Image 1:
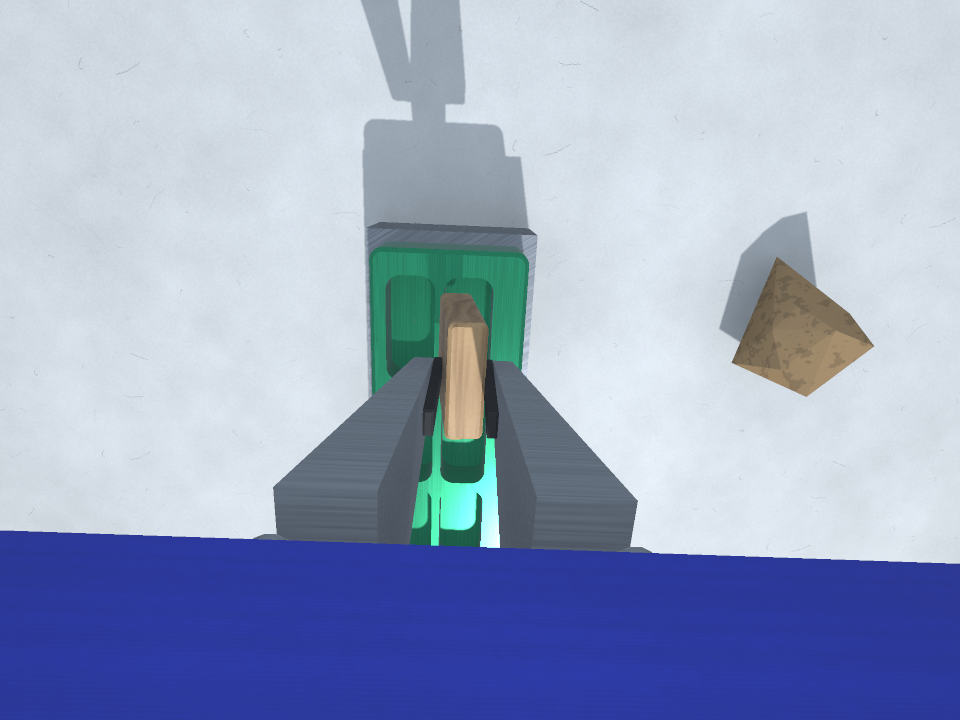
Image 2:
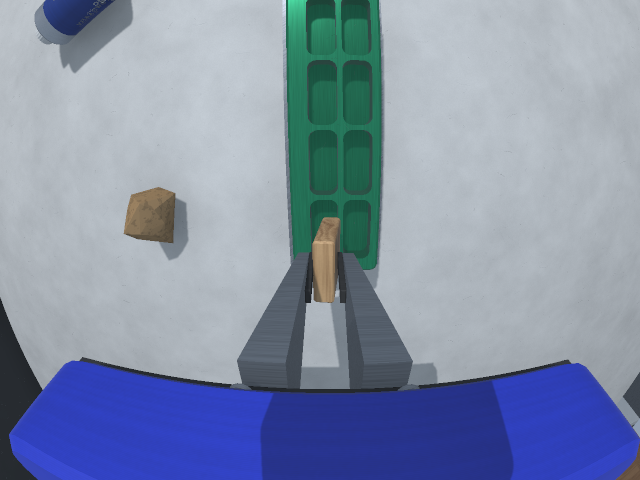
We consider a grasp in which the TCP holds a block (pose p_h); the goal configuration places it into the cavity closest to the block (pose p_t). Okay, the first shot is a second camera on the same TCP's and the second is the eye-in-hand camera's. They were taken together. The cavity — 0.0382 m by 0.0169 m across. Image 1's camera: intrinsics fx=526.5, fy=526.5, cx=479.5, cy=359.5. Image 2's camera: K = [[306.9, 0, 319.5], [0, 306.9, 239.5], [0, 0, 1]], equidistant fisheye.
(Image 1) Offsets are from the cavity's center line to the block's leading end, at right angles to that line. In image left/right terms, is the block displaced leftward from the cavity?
Yes
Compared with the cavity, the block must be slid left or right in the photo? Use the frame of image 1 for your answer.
Right
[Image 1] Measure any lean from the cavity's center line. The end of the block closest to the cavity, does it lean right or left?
It leans left.
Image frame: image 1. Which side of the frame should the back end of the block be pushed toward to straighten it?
Left
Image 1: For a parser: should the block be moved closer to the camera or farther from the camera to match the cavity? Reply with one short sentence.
It should be moved farther from the camera.
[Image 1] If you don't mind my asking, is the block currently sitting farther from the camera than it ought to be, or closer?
closer
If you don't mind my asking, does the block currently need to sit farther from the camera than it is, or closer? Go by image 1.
farther
